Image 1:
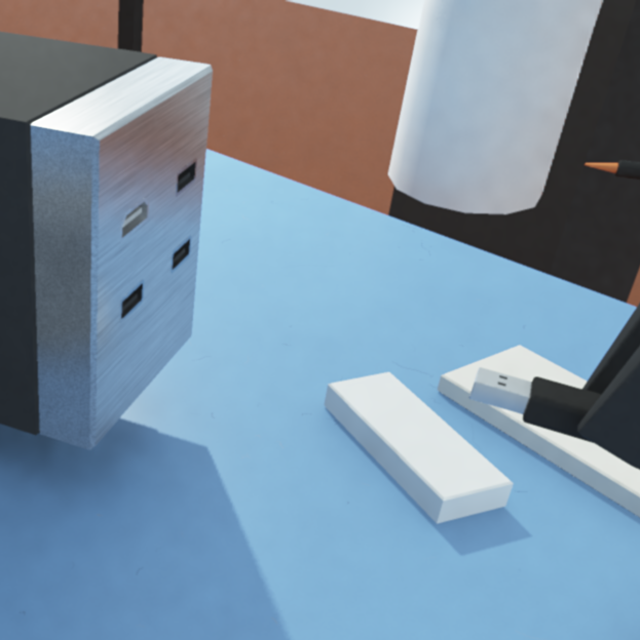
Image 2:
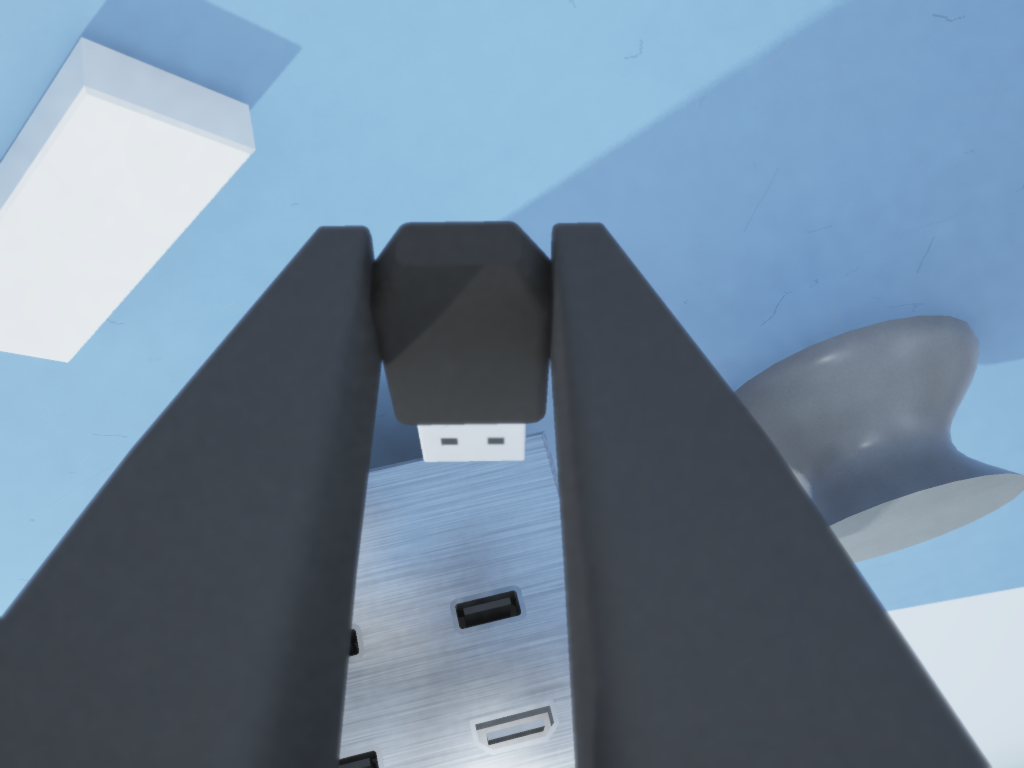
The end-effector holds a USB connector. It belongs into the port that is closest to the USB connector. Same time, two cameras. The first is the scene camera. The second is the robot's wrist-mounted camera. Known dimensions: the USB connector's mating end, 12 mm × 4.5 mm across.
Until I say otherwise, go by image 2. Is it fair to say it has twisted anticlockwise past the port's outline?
No

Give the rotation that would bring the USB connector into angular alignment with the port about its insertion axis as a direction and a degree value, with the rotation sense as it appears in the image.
anticlockwise 13 deg

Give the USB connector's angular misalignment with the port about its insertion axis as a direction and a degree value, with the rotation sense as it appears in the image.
clockwise 13 deg

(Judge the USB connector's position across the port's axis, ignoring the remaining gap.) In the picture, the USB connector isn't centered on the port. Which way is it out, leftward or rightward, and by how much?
Leftward, 0.8 mm

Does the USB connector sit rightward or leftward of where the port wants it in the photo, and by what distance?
Leftward, 0.8 mm

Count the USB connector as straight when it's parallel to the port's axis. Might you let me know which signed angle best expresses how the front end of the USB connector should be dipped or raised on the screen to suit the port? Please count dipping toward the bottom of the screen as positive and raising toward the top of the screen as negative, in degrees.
-2°

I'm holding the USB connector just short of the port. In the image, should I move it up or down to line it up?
up

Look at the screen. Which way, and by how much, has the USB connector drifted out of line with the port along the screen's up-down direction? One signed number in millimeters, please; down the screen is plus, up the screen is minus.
+1.1 mm

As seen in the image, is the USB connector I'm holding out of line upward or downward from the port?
downward
